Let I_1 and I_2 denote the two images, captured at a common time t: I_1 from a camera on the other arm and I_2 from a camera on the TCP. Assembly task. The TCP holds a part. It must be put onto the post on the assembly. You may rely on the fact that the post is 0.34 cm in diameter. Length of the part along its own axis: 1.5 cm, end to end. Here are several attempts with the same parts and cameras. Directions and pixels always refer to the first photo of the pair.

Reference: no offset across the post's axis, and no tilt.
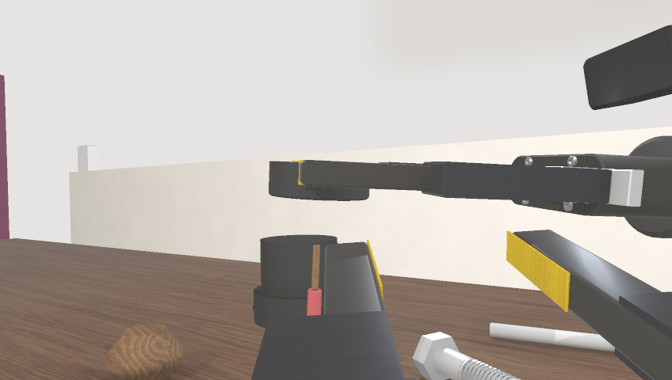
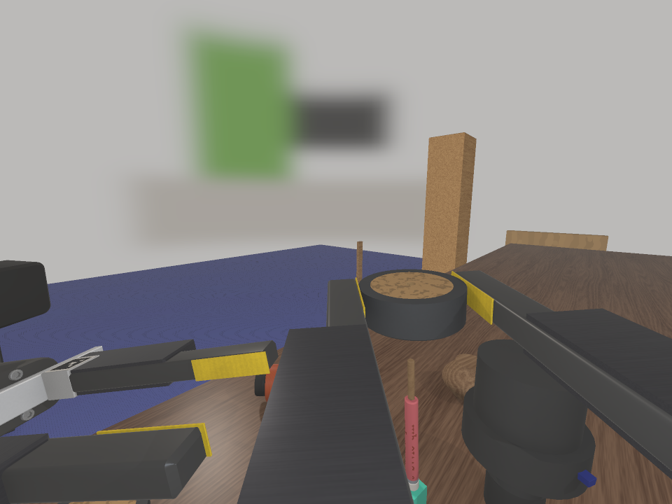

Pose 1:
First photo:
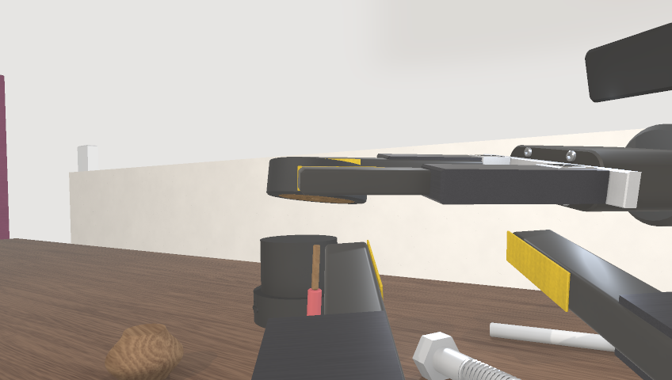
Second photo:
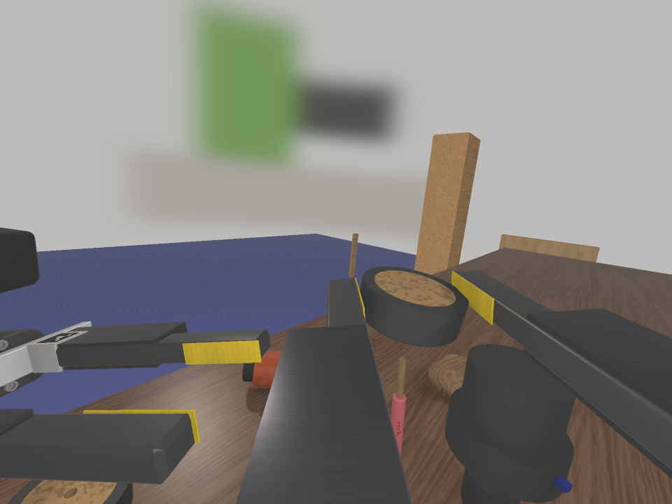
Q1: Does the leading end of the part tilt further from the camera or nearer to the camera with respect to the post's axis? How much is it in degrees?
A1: Nearer, 8.6°
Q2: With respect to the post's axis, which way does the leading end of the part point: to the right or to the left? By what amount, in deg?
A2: Left, 2.5°

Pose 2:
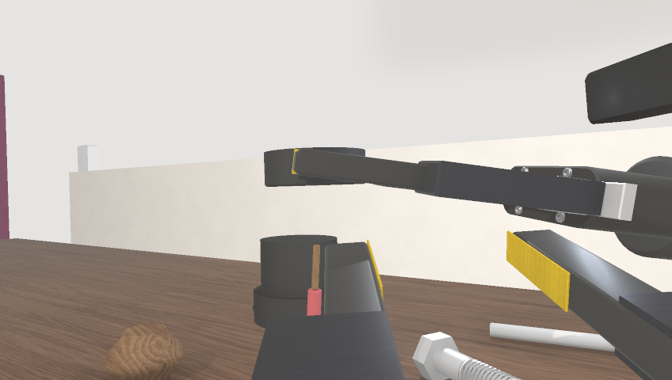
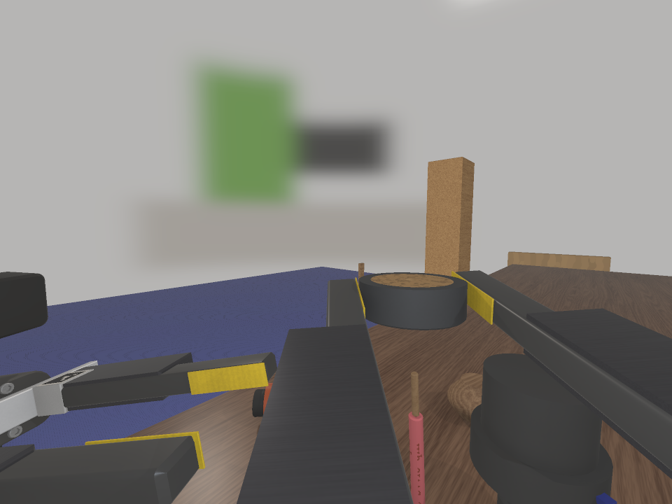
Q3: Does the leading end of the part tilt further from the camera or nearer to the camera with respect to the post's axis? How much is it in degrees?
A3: Nearer, 2.8°
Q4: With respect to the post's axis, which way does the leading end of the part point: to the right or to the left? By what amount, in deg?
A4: Right, 4.3°
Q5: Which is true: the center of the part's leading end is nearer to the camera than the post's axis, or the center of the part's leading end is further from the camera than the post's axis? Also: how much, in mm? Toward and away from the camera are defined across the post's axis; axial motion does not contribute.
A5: Nearer, 0.8 mm

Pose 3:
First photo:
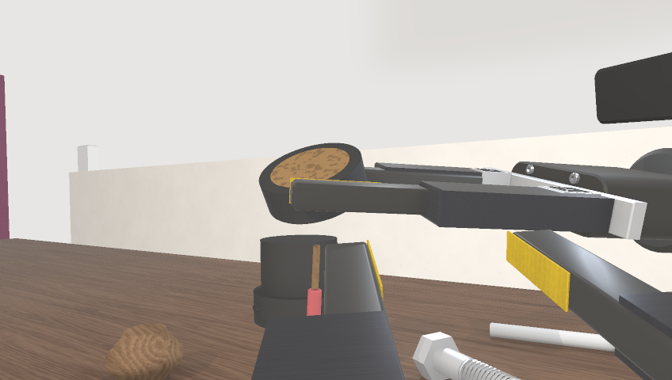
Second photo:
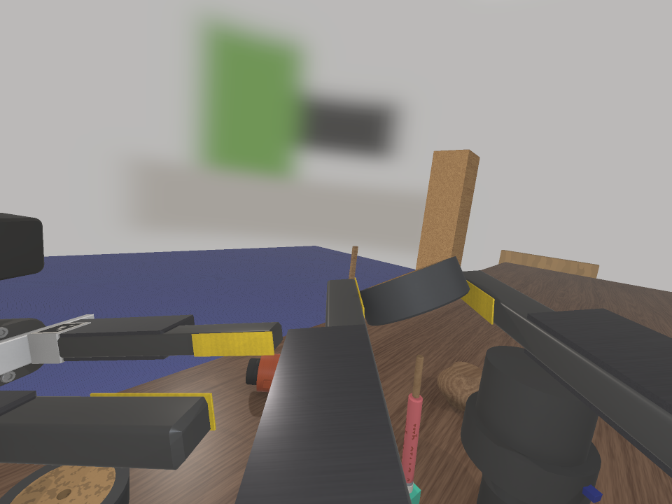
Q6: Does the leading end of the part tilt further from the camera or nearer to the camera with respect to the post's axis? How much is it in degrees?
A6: Further, 25.5°
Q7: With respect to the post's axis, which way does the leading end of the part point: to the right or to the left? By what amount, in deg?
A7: Right, 16.5°
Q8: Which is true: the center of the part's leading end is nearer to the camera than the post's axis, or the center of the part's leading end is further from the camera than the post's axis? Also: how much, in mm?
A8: Nearer, 3.5 mm

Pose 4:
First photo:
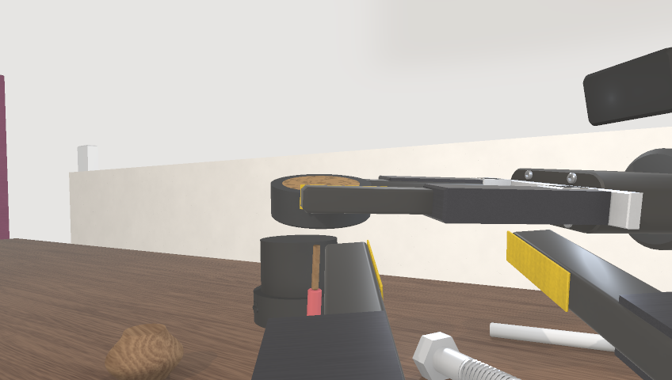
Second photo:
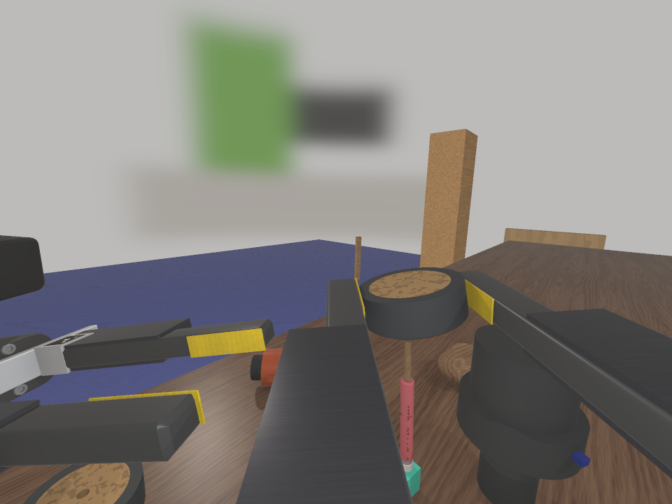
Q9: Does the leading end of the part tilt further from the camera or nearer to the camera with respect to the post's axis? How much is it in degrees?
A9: Further, 9.1°
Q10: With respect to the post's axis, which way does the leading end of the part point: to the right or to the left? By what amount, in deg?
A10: Right, 2.1°
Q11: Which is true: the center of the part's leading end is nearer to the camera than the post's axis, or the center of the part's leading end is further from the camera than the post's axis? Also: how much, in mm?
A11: Further, 2.1 mm
